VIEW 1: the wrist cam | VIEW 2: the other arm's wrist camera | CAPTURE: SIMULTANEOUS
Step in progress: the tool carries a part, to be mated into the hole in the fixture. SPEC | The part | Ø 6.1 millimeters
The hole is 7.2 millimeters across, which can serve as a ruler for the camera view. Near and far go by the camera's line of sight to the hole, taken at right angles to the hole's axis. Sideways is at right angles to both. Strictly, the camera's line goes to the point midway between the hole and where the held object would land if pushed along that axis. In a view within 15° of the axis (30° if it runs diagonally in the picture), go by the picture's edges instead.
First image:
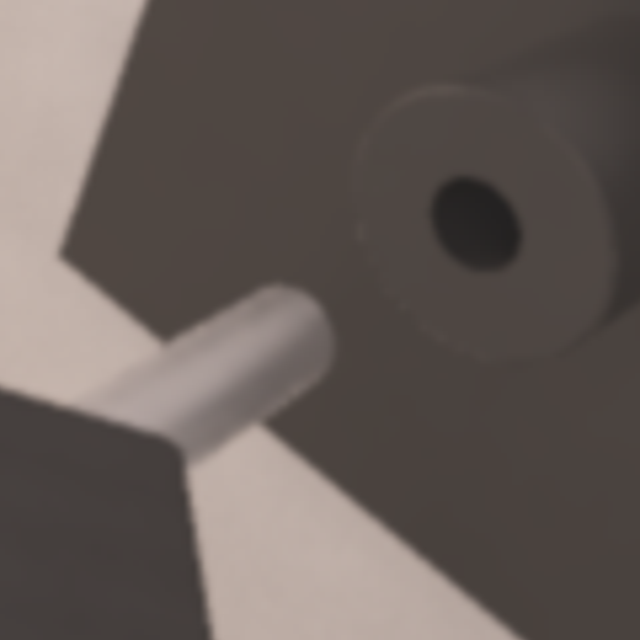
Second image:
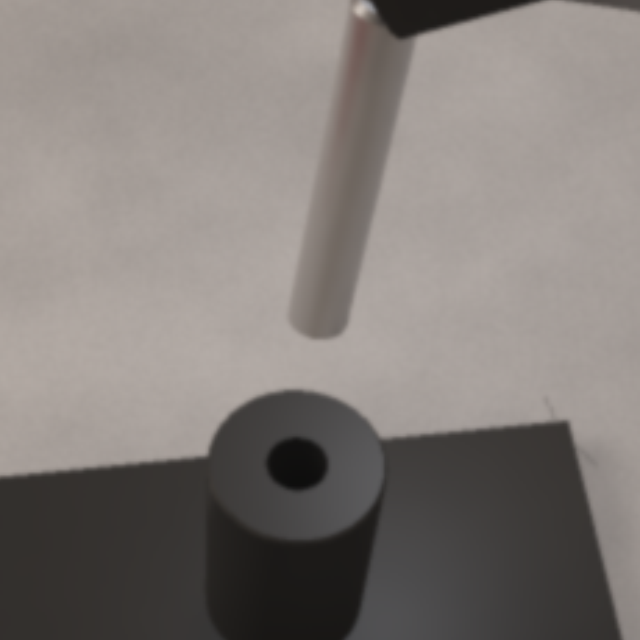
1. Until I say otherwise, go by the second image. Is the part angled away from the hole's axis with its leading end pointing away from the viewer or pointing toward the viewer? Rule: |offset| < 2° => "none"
Toward
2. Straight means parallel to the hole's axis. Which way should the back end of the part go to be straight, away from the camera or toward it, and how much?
Toward the camera, 10 degrees.
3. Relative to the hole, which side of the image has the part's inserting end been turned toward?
Left
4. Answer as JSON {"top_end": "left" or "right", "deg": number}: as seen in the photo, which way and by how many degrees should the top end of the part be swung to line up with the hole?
{"top_end": "left", "deg": 5}
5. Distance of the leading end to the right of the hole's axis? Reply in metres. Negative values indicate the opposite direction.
0.0004
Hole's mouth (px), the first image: [475, 224]
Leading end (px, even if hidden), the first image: [290, 333]
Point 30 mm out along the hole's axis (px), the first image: [260, 341]
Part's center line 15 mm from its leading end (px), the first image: [194, 395]
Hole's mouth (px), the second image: [297, 463]
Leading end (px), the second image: [316, 322]
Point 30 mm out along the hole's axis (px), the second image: [314, 301]
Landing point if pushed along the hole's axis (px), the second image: [300, 464]
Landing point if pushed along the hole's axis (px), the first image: [478, 229]
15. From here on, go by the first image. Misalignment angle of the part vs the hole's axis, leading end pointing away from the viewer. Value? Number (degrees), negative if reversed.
11
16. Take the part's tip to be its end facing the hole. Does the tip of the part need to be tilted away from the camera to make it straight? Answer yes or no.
no
